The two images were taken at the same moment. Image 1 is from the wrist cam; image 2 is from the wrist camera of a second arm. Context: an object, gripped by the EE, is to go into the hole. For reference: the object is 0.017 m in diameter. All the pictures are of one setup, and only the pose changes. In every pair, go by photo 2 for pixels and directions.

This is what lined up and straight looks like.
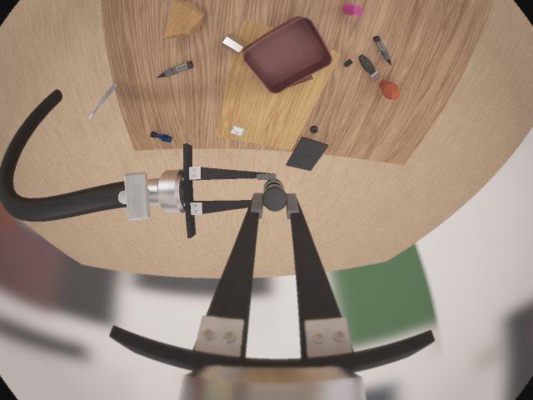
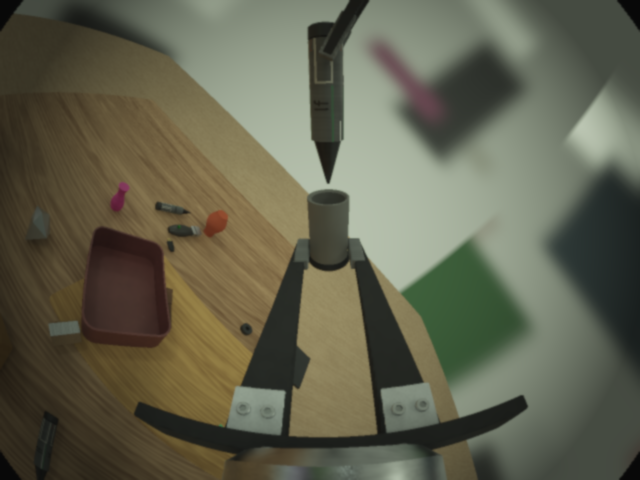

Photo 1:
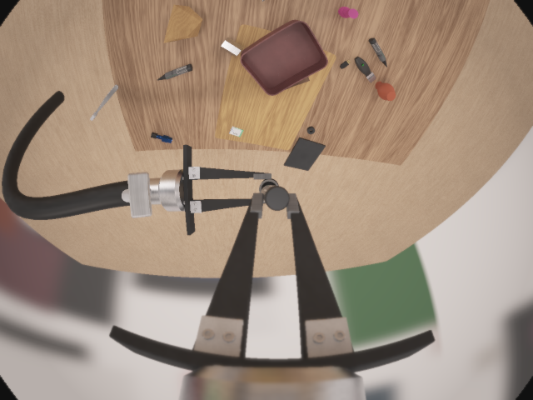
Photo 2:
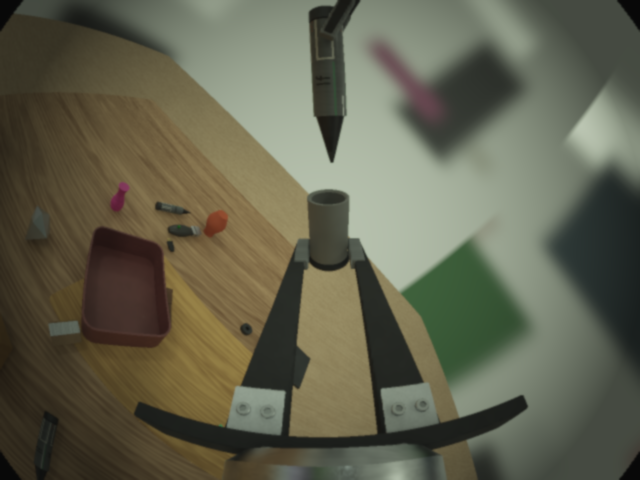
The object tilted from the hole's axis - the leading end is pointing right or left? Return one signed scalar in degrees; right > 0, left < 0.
1
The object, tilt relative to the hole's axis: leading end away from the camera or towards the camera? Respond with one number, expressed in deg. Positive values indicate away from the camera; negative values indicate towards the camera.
-6
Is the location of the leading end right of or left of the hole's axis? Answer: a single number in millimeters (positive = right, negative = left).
2.1

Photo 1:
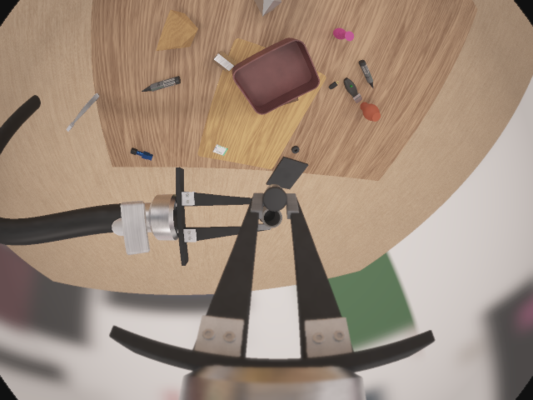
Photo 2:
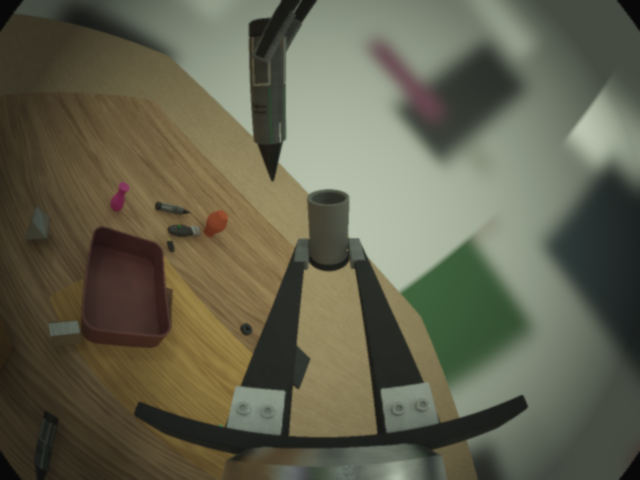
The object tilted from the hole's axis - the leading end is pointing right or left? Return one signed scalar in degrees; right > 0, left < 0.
-3
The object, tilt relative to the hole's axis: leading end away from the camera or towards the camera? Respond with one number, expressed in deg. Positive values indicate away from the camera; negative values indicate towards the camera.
9
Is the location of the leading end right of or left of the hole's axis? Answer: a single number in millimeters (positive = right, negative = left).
-30.7

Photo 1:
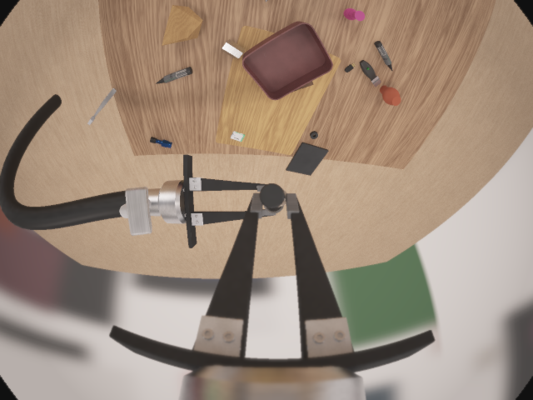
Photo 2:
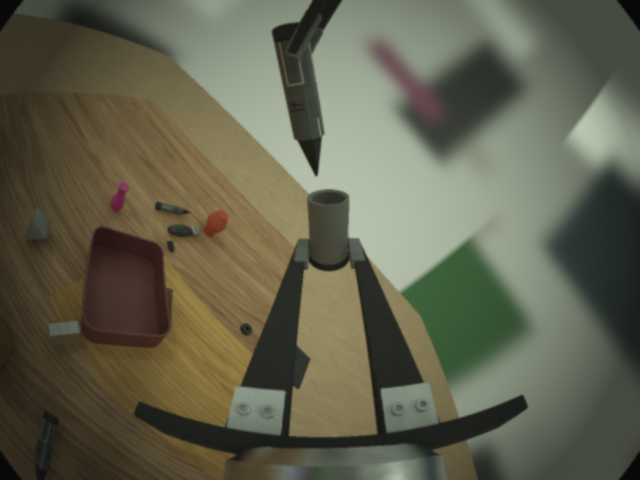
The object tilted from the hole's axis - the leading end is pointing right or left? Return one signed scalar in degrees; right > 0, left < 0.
7
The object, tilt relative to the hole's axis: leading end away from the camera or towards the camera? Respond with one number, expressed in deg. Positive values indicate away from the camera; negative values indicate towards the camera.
7
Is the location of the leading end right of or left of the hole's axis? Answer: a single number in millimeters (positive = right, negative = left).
-6.5

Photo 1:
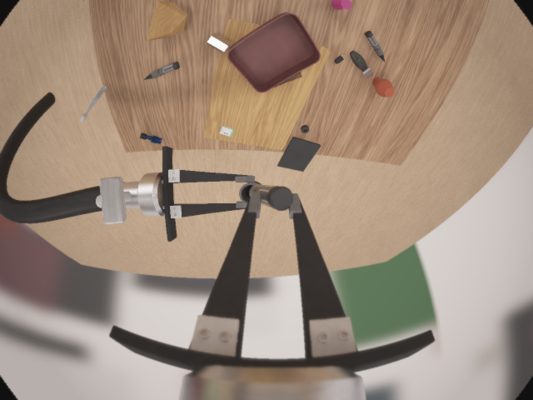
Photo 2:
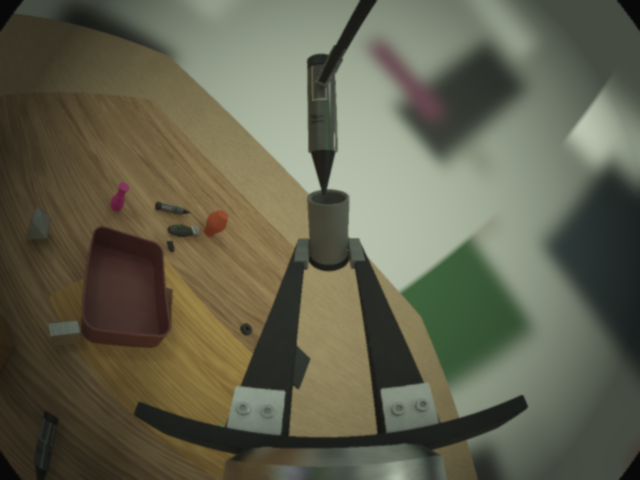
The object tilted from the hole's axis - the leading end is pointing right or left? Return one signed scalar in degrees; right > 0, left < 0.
0
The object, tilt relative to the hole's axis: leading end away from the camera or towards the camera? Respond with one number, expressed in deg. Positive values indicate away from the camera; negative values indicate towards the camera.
-20
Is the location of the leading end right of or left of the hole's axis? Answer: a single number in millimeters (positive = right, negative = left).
-2.4

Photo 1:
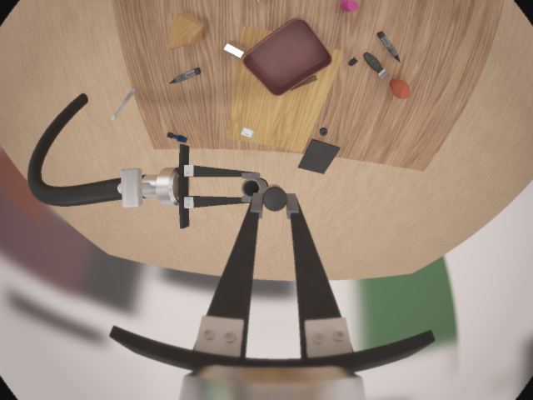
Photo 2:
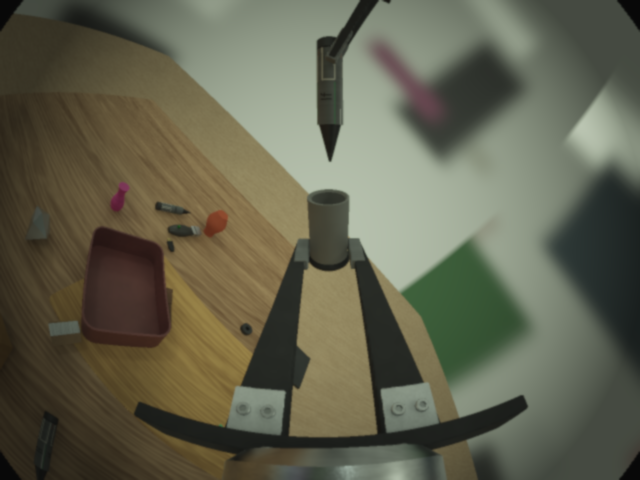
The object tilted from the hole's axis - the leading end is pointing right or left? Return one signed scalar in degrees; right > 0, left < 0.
-1
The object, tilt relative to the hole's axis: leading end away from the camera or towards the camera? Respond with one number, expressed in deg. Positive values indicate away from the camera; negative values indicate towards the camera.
-10
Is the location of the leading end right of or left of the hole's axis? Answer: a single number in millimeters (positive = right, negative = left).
1.3
